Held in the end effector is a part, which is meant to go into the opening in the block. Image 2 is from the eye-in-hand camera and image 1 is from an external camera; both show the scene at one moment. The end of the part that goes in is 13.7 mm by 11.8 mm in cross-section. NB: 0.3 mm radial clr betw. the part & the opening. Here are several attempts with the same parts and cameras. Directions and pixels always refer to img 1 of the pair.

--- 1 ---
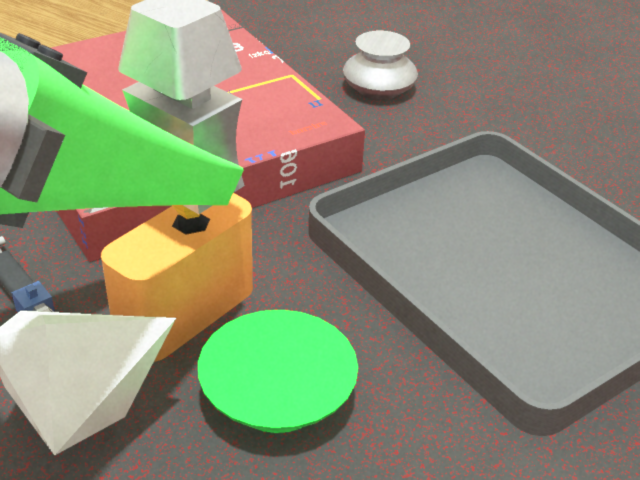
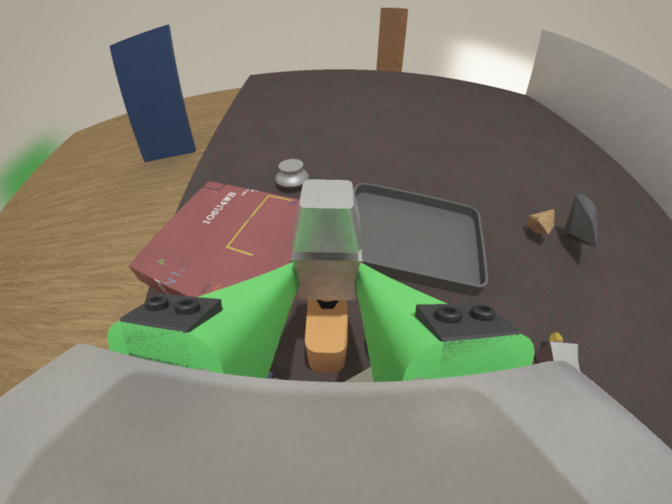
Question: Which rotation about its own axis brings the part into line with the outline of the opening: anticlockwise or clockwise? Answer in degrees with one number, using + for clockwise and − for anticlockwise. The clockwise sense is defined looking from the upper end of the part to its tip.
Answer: 0
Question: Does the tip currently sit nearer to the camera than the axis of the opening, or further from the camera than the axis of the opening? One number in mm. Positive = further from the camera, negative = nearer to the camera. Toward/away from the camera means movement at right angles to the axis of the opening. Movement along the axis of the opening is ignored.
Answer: 0.0
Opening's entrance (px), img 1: (191, 222)
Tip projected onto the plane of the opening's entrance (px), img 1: (191, 222)
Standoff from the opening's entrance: 5.0 mm

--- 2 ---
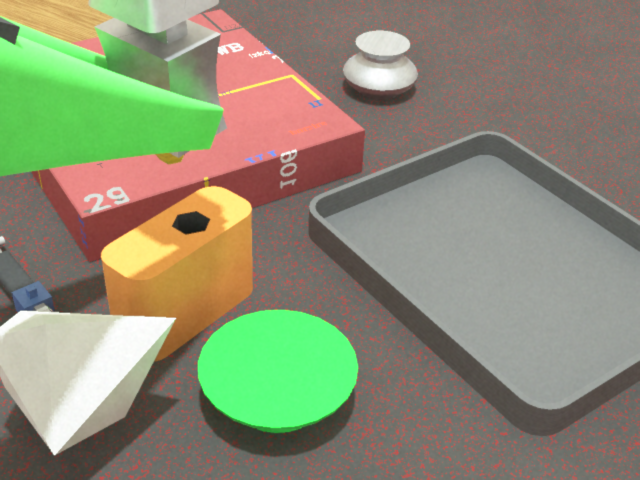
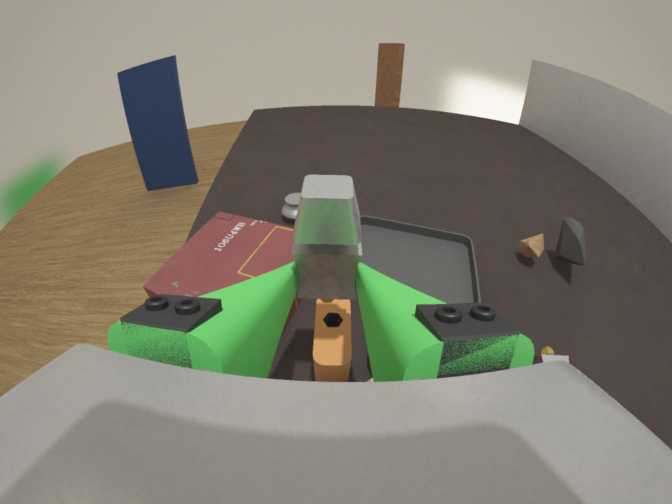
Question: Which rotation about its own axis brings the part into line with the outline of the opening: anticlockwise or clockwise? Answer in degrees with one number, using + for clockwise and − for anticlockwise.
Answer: 0
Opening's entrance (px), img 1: (191, 222)
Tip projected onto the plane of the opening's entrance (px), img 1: (177, 222)
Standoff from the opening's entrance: 28.0 mm

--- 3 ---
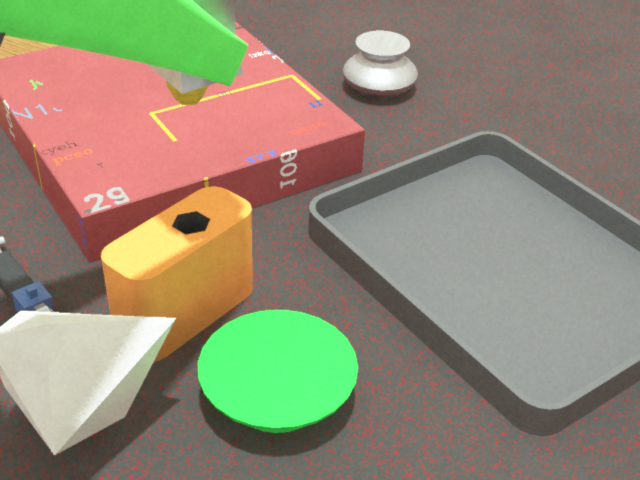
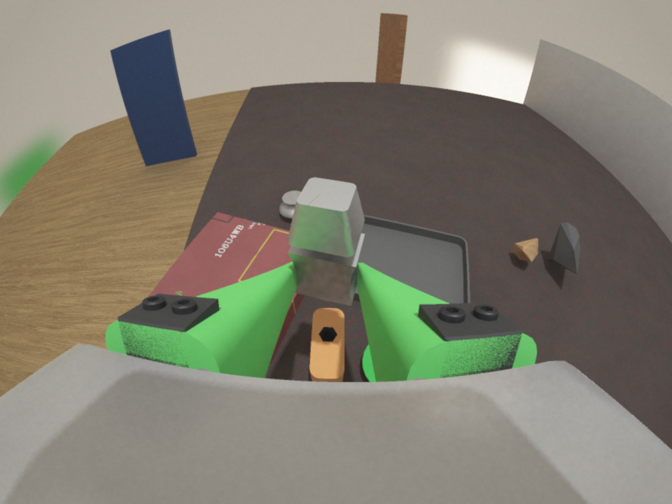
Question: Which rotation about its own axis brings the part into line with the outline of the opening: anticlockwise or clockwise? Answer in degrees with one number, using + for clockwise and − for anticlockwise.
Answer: -14
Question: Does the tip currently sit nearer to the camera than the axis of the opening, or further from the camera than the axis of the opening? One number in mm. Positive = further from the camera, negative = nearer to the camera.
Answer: 1.9
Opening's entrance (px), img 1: (191, 222)
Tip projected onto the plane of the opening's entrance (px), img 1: (196, 219)
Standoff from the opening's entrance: 49.3 mm

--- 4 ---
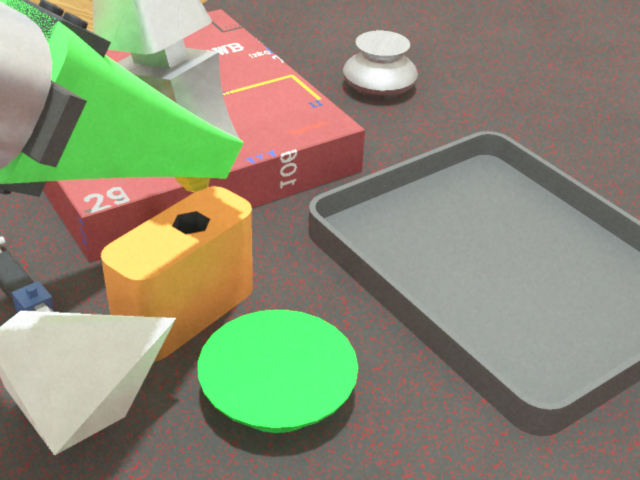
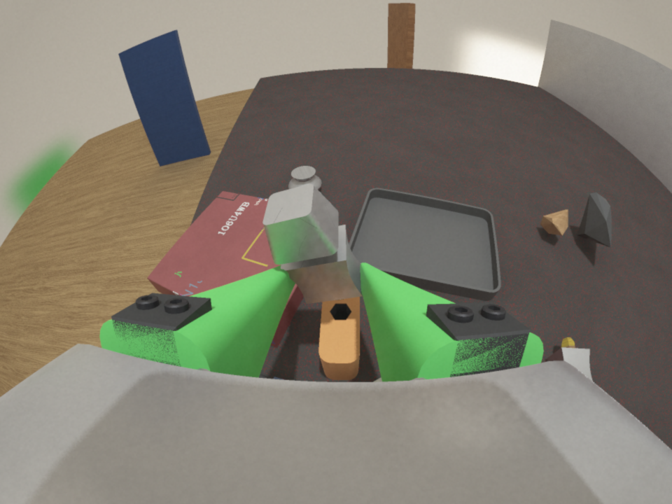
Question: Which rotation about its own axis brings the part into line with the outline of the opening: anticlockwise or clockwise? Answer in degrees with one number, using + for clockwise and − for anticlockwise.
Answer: 1
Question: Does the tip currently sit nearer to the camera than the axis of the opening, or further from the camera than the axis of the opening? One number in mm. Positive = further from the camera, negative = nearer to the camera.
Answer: 3.0
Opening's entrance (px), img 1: (191, 222)
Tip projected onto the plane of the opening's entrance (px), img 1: (199, 217)
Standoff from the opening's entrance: 13.7 mm
